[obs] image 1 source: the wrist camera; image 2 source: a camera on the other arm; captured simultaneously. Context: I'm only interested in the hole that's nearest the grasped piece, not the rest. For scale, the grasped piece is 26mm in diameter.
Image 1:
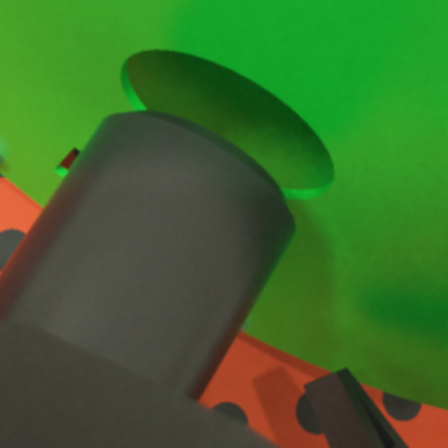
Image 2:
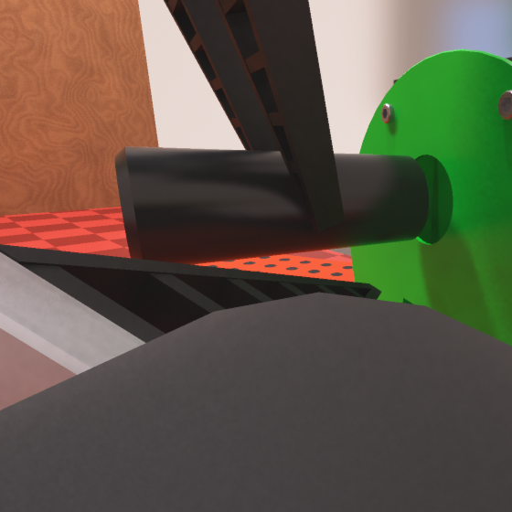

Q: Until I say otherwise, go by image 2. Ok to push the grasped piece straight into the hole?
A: Yes. It's lined up and straight, so guide it straight in.
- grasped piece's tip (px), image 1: [201, 169]
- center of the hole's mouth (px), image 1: [222, 129]
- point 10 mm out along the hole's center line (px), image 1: [180, 196]
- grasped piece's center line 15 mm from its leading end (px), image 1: [136, 275]
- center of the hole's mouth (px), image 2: [425, 200]
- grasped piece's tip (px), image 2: [410, 198]
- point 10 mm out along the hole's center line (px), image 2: [398, 201]
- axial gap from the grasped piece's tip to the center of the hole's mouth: 6 mm
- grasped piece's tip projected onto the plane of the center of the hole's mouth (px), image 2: [426, 197]
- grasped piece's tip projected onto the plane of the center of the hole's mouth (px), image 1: [227, 128]
